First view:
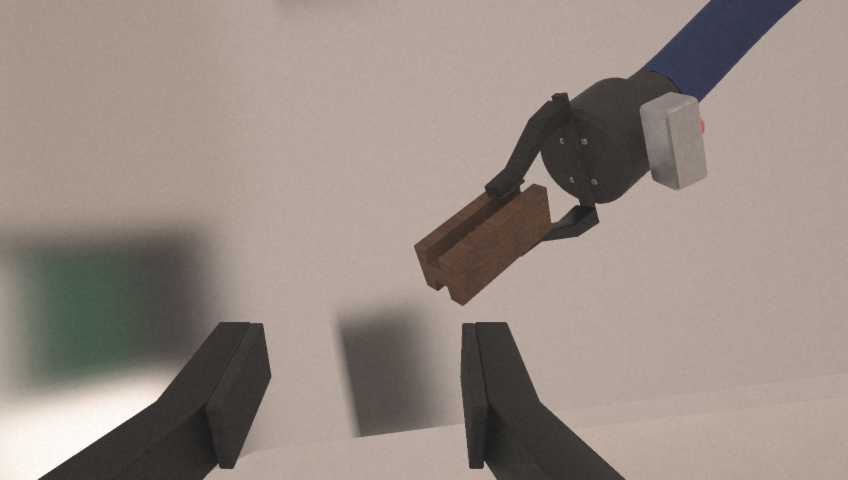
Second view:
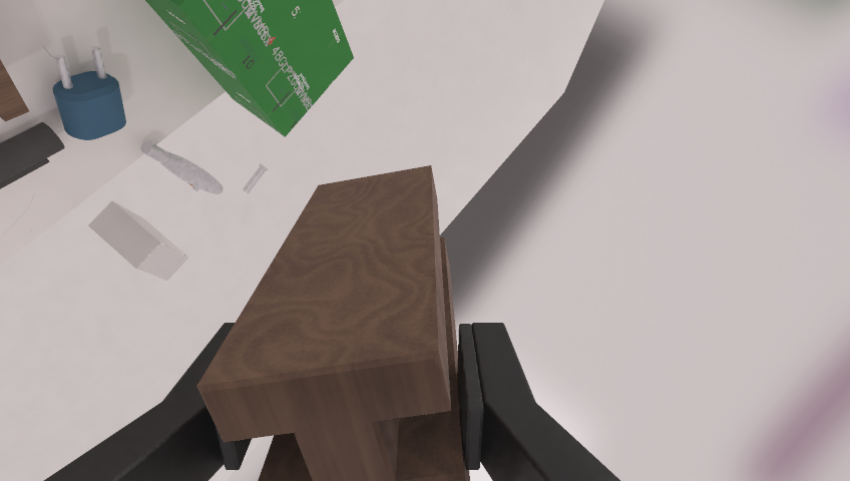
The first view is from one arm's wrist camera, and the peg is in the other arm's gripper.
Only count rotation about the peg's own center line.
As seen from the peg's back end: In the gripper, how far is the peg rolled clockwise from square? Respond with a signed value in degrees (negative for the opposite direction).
-10
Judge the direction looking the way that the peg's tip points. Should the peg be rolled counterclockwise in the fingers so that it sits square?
No
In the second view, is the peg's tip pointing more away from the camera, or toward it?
Away
